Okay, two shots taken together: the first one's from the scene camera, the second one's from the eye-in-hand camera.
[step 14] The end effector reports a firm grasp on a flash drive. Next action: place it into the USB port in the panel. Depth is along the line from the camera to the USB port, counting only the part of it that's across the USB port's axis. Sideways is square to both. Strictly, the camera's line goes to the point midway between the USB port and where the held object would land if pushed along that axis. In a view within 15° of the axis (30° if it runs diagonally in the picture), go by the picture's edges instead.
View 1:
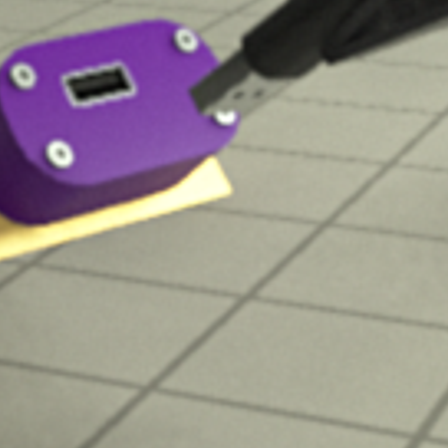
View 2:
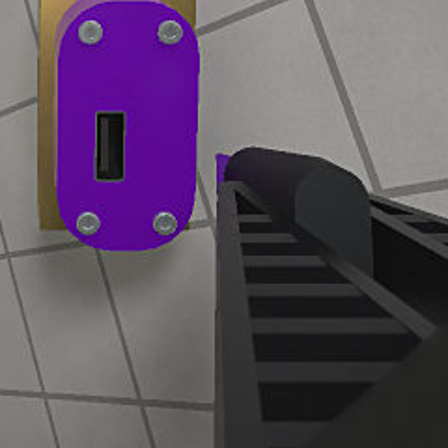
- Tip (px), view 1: (215, 101)
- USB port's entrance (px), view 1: (98, 84)
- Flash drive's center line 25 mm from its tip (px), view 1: (333, 9)
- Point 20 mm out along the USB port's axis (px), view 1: (161, 22)
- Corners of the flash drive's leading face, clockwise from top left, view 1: (184, 90), (231, 86), (245, 112), (199, 117)
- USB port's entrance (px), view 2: (110, 146)
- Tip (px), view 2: (231, 193)
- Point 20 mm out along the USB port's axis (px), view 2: (125, 185)
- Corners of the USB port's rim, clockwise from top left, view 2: (97, 112), (123, 112), (122, 179), (96, 179)
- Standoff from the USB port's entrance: 23 mm
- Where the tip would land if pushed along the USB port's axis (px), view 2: (196, 147)
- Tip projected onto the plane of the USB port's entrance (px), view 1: (139, 170)
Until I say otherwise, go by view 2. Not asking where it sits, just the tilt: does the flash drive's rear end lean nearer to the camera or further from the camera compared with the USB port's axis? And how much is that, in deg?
Nearer, 13 degrees
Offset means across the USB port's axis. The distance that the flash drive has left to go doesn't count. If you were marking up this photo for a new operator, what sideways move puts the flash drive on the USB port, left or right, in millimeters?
Left, 13 mm
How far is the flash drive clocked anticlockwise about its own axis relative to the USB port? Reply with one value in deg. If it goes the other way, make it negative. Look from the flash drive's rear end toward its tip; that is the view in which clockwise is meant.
0
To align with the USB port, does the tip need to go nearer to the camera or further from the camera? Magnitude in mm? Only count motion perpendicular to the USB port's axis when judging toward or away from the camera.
Nearer, 8 mm
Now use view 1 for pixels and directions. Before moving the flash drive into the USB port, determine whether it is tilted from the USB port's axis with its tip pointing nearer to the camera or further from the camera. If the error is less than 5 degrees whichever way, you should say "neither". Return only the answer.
Nearer
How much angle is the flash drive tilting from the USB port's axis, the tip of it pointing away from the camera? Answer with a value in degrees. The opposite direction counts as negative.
-14
